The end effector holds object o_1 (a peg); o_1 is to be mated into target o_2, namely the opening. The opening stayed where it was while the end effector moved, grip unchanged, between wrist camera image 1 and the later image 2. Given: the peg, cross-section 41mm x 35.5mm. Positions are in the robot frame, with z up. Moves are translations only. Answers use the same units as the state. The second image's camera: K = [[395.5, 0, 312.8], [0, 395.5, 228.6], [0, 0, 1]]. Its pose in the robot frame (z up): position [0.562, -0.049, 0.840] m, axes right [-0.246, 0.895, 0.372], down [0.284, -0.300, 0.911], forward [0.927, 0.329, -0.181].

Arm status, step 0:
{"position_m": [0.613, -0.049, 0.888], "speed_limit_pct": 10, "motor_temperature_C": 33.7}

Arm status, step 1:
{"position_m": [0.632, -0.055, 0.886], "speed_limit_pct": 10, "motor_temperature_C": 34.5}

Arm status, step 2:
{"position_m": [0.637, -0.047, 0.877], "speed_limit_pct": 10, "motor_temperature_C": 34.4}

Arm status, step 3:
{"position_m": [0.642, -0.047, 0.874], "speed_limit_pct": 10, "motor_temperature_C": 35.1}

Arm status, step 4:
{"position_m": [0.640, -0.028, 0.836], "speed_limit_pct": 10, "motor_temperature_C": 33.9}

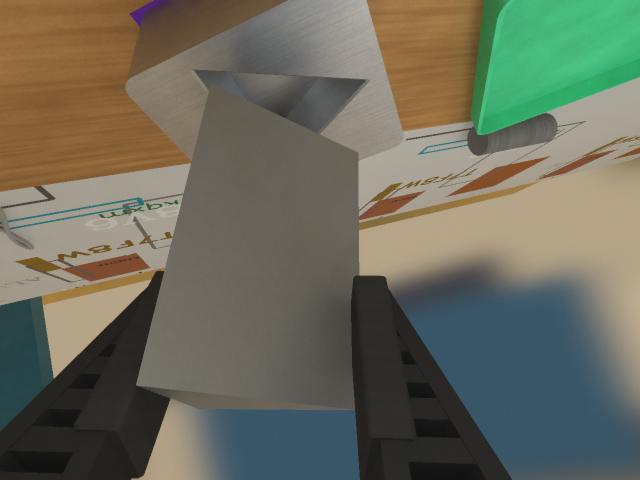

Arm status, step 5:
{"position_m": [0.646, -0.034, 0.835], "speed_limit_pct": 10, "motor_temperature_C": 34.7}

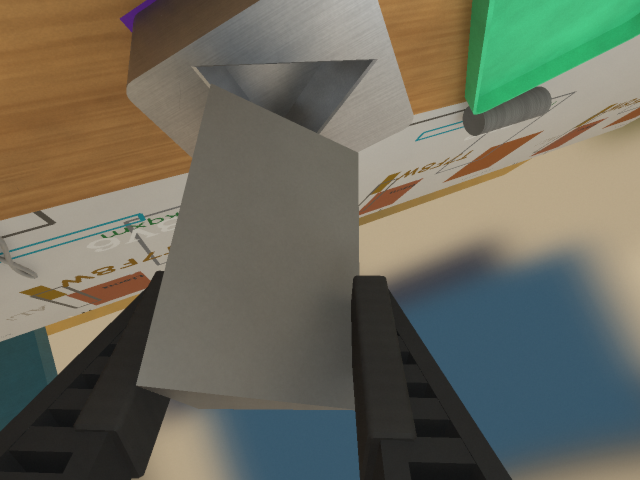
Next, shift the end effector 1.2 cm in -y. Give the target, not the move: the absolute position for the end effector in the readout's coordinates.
[0.646, -0.046, 0.835]
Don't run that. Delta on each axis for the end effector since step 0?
[0.033, 0.015, -0.053]
